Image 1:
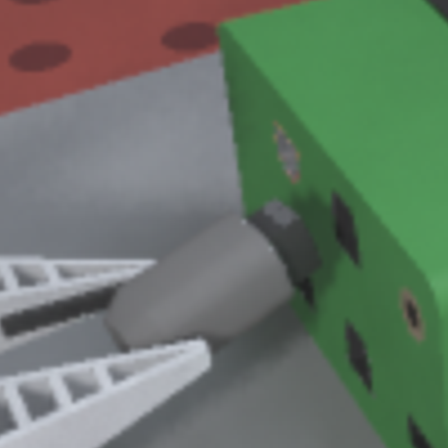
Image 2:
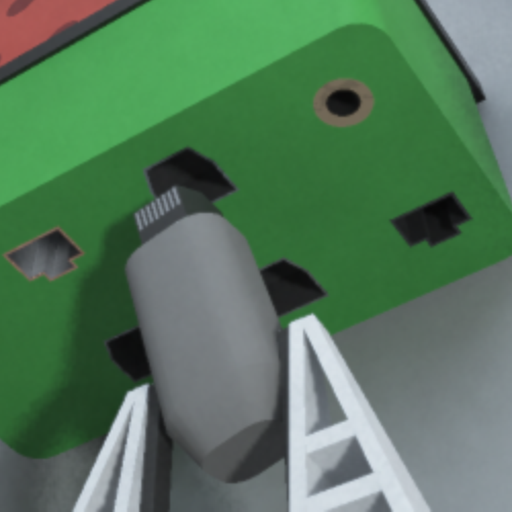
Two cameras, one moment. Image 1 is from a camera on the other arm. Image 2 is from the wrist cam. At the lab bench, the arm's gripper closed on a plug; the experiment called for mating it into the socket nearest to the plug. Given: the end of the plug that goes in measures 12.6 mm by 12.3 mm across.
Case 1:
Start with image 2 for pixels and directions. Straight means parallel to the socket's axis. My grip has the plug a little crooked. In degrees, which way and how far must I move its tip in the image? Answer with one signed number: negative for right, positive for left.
-18°

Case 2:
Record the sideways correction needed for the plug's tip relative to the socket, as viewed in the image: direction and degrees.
Right, 18°

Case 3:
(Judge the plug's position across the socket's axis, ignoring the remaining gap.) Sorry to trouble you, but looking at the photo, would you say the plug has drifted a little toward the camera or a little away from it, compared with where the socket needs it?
toward

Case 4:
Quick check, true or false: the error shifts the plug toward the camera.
True

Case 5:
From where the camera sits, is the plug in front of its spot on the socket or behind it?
in front

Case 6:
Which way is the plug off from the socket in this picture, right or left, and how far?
Left, 2.0 mm

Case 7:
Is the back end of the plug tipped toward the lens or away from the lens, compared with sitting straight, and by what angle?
Away from the lens, 4°
